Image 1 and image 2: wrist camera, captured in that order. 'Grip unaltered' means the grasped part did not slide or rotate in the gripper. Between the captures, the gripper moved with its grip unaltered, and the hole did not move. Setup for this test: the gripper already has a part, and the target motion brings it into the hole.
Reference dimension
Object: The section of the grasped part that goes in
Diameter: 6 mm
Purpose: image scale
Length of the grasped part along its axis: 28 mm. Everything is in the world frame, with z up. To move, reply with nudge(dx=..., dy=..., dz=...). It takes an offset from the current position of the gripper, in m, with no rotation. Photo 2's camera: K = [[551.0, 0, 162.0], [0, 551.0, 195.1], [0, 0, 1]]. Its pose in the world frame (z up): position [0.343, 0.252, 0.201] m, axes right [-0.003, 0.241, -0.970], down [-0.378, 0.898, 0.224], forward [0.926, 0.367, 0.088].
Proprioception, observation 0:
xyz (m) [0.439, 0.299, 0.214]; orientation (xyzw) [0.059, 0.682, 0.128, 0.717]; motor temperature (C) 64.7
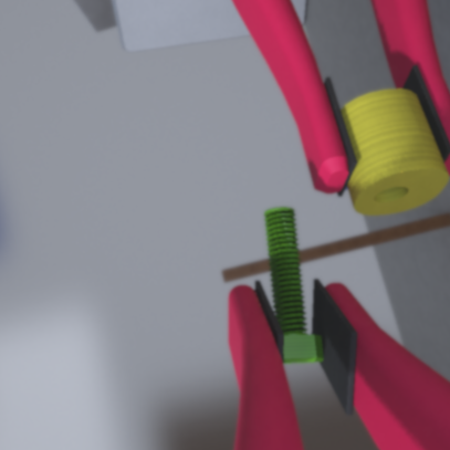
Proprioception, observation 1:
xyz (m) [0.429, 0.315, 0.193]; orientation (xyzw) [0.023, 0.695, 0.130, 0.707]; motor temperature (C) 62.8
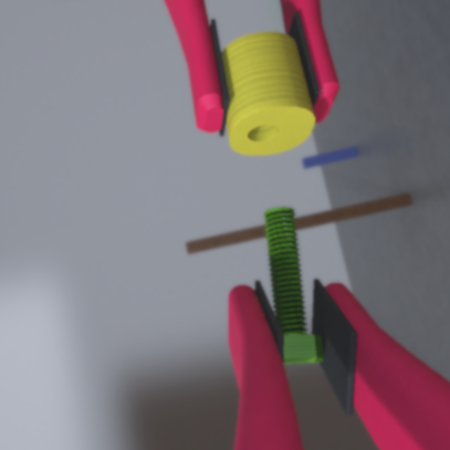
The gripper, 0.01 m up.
nudge(dx=0.000, dy=0.000, dz=0.010)
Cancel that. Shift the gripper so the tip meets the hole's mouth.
nudge(dx=0.013, dy=-0.012, dz=-0.001)
